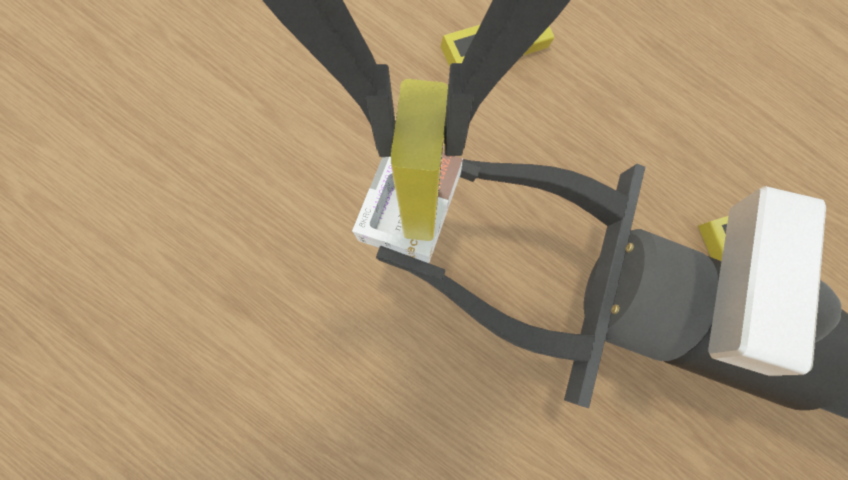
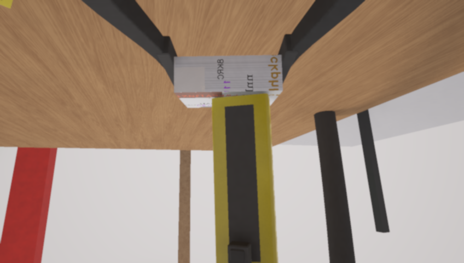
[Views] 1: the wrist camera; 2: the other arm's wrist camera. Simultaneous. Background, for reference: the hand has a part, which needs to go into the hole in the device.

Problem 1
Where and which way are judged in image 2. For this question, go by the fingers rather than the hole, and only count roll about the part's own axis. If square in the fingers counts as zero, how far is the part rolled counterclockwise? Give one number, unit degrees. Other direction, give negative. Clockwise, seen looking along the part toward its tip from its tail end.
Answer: -7

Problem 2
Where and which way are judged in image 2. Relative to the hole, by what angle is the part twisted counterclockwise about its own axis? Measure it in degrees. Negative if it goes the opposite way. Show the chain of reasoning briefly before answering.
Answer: Across its tip, its midline runs from x=214, y=101 to x=269, y=96
Matched to the hole, that would run from x=213, y=99 to x=268, y=98
So it's rolled about 13° counterclockwise
Answer: 13

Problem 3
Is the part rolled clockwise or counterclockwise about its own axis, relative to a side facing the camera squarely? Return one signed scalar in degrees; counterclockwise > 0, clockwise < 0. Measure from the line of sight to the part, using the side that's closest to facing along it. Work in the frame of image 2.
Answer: 10

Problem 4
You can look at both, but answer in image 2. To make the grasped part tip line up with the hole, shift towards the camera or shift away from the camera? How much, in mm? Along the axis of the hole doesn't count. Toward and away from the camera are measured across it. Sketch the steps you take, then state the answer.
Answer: Image 2: tip at x=241, y=99, hole at x=240, y=102
Image 1: tip at x=421, y=210, hole at x=393, y=203
Let g be the gap along the axis, d the offset away from image 2's camera, and s the offset to the right in image 2
s ≈ 0.3 mm
In image 2 it looks -1.6 mm out along the axis: 0.98 g + 0.21 d = -1.6
In image 1 it looks 12.2 mm across the axis (right is positive): -0.87 d - 0.49 s = 12.2
Solving: g = 1.4 mm, d = -14.2 mm
Answer: Away, 14.2 mm

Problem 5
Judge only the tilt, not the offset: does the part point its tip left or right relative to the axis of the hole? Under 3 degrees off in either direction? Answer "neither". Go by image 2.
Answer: neither

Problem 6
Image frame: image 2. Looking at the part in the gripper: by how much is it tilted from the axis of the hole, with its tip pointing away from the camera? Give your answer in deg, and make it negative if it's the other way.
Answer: 1

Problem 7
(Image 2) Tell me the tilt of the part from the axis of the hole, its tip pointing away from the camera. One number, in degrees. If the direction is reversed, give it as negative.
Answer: 1

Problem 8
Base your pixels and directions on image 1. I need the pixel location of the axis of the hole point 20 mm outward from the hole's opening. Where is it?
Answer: x=390, y=188

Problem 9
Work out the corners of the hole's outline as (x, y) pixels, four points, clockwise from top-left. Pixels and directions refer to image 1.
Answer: x=389, y=171, x=419, y=181, x=398, y=237, x=367, y=226

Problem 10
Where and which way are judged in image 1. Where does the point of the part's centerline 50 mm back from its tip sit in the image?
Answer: x=420, y=169

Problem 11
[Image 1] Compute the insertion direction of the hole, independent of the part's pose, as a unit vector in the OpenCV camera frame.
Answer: [0.01, 0.27, 0.96]

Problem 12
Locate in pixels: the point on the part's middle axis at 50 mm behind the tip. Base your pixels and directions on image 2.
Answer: x=245, y=195

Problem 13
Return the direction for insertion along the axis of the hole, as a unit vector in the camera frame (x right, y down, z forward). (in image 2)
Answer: [-0.02, -1.00, 0.09]

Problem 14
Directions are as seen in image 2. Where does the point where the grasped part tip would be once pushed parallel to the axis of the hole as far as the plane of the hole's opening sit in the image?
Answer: x=241, y=96

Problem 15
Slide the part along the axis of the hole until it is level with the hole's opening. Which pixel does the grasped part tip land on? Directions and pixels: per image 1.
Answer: x=421, y=211
